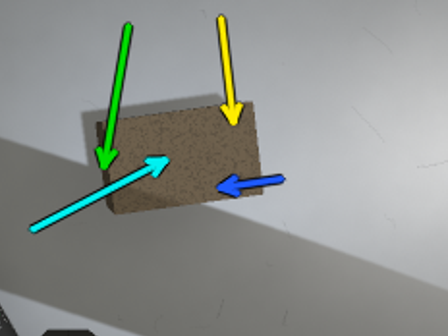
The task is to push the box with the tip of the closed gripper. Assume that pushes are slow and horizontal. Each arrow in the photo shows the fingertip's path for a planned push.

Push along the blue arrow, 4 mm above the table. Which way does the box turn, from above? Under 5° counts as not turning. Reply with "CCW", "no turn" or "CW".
CW
